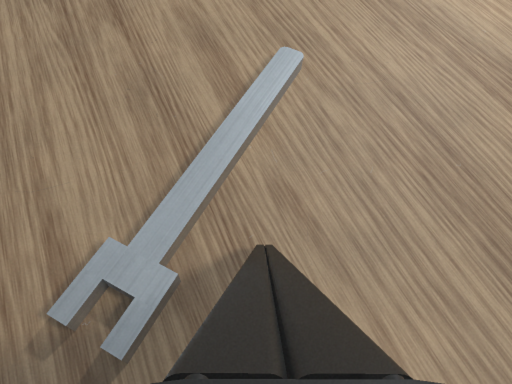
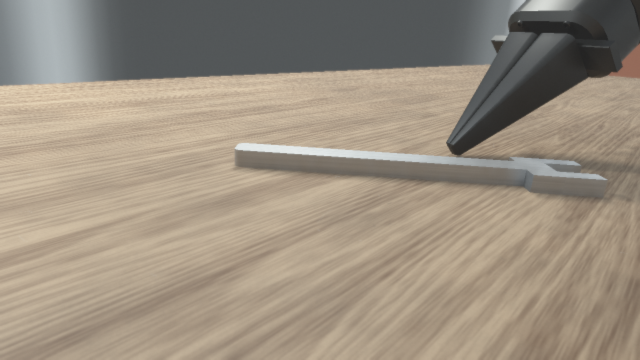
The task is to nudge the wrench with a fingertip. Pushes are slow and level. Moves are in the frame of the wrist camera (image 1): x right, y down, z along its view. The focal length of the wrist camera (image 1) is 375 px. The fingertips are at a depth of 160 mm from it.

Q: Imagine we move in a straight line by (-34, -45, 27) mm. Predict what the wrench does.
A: It slides along with almost no turn.

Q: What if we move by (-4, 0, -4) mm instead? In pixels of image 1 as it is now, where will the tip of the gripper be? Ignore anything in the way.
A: (254, 255)

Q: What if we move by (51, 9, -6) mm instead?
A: (390, 278)
